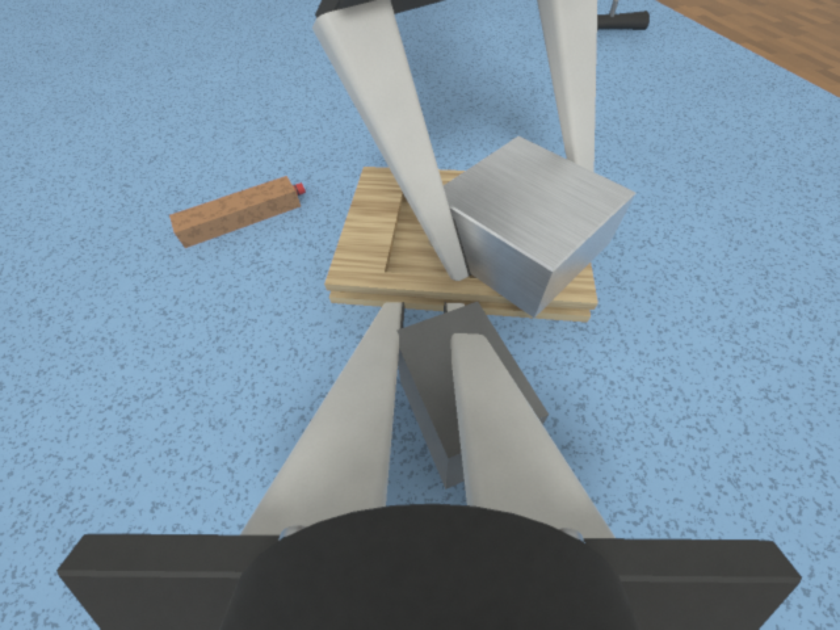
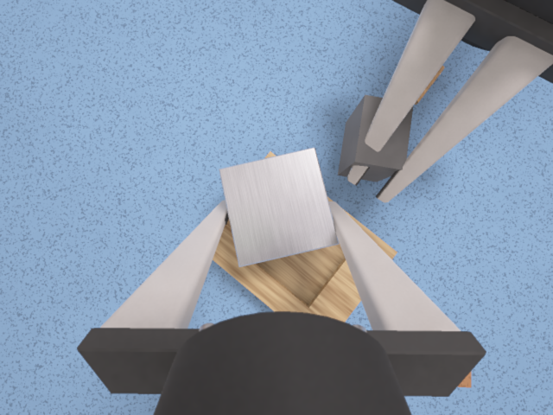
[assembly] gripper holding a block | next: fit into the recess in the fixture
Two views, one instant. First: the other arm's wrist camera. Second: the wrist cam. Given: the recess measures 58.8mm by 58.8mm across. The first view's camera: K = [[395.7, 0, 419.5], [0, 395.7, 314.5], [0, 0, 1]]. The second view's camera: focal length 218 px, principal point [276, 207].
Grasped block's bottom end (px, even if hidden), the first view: [518, 245]
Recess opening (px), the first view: [456, 229]
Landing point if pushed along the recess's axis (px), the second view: [278, 209]

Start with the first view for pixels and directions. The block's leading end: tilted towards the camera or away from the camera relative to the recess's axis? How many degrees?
0 degrees

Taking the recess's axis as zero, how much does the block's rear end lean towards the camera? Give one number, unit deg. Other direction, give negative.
0

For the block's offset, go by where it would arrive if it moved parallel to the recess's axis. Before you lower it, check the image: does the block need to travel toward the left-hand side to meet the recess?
Yes

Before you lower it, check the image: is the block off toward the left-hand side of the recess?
No
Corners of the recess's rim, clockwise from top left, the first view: [403, 187], [518, 192], [521, 281], [384, 272]
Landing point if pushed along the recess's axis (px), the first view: [518, 246]
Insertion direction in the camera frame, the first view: [0.03, 0.58, 0.82]
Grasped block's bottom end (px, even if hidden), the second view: [278, 209]

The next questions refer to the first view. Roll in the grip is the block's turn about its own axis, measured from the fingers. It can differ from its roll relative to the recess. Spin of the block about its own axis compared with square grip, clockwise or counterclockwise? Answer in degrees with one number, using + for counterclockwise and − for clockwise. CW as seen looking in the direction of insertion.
13
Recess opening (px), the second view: [301, 246]
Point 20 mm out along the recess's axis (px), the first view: [458, 194]

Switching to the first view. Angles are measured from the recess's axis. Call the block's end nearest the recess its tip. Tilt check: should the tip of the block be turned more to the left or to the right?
right

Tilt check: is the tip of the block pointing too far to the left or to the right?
left
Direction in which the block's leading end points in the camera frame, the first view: [0.01, 0.57, 0.82]
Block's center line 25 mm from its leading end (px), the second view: [277, 206]
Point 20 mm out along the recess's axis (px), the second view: [305, 249]
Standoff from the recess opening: 0.0012 m
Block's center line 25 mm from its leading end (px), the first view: [531, 199]

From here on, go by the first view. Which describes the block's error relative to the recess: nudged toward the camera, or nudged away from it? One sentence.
It's nudged toward the camera.
